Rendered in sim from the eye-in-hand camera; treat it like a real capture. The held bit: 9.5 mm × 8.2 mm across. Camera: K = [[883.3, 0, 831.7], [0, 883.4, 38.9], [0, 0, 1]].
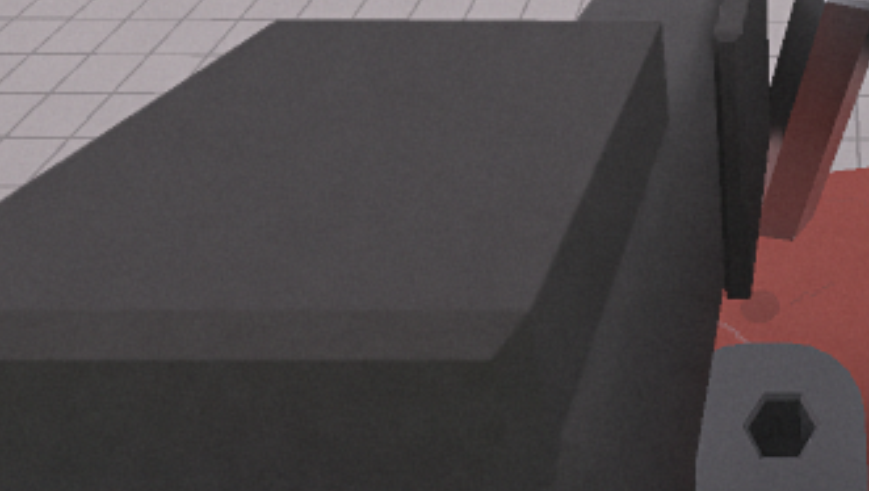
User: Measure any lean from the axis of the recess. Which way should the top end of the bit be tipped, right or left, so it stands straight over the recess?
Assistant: It should be tipped left.
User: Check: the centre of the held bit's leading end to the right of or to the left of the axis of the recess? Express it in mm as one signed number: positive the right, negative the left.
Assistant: 0.4
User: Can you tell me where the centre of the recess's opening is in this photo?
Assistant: [781, 425]
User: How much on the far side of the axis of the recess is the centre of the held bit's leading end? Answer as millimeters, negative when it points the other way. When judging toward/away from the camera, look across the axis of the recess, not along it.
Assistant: 5.7
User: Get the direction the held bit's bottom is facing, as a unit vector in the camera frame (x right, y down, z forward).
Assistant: [-0.25, 0.76, 0.60]
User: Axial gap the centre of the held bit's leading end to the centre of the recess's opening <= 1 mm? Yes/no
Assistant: no
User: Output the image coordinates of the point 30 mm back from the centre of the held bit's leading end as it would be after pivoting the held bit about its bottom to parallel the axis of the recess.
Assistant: [764, 14]
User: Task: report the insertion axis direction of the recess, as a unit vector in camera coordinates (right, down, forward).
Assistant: [-0.01, 0.79, 0.62]
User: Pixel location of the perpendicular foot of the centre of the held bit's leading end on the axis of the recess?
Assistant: [772, 252]
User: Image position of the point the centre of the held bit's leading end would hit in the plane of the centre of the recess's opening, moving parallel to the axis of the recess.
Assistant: [782, 387]
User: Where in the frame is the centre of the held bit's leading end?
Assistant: [773, 214]
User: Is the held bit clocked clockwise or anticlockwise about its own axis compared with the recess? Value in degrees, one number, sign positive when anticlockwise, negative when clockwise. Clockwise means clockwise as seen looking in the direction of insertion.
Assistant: -0.3
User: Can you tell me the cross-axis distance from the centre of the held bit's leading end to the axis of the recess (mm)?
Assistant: 5.7 mm
